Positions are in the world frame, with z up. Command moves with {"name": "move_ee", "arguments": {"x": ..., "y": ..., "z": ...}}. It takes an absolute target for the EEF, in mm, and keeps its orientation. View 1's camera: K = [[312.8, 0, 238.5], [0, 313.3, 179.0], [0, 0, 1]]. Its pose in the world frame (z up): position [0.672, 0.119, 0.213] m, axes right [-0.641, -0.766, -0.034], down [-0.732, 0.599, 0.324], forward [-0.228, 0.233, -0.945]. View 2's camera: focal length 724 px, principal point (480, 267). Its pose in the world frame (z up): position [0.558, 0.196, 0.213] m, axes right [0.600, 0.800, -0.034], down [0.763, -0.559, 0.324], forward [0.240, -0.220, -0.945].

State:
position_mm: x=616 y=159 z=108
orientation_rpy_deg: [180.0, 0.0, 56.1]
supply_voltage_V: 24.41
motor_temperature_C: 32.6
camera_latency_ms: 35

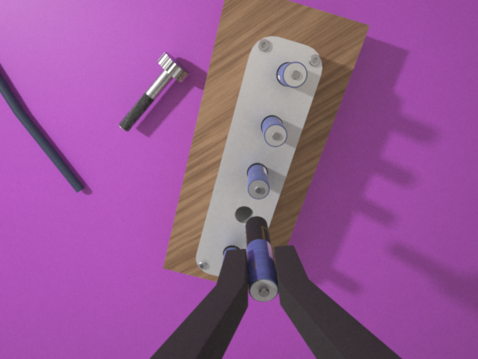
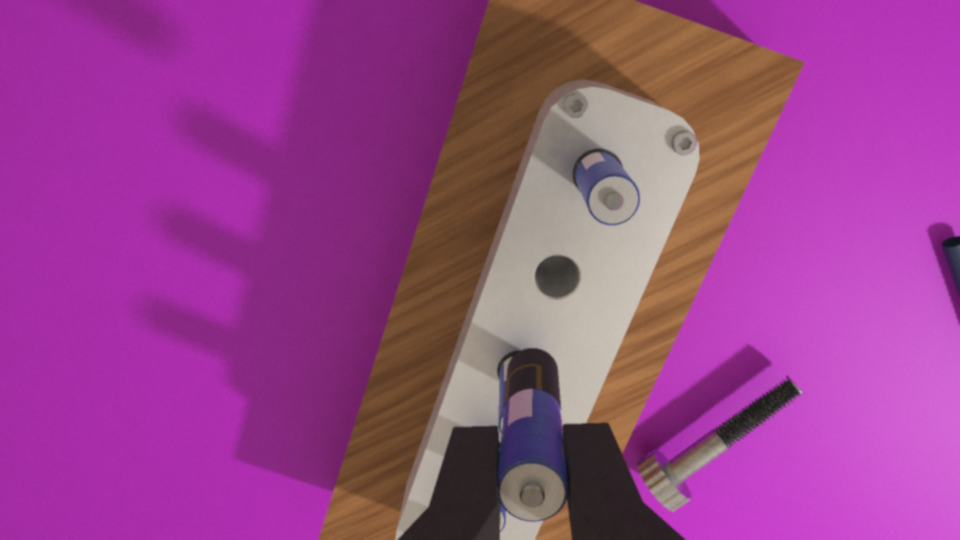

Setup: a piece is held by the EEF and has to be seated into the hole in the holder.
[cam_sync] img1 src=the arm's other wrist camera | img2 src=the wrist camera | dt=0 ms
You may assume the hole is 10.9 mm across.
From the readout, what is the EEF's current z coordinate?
108 mm
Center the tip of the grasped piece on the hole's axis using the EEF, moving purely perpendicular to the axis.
{"name": "move_ee", "arguments": {"x": 613, "y": 170, "z": 108}}
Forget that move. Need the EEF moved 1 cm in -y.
{"name": "move_ee", "arguments": {"x": 616, "y": 149, "z": 108}}
